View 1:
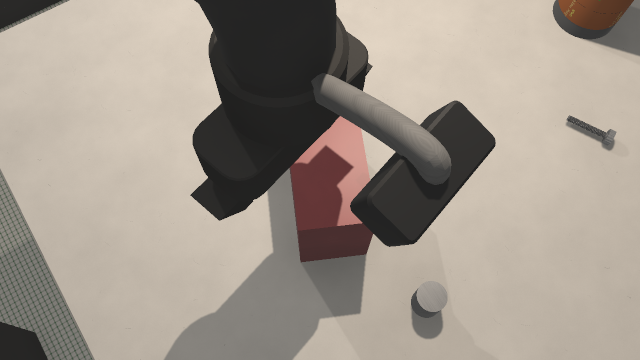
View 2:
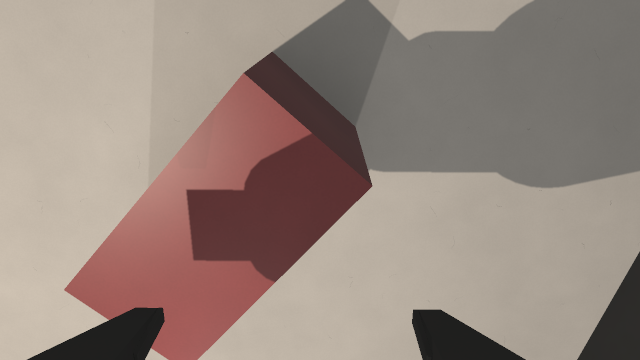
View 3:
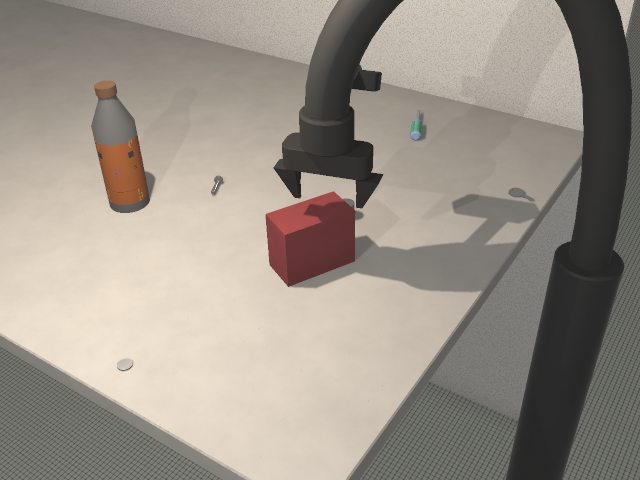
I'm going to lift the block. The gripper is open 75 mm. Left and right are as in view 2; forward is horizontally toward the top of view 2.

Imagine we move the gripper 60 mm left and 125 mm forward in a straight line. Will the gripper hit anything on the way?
No.
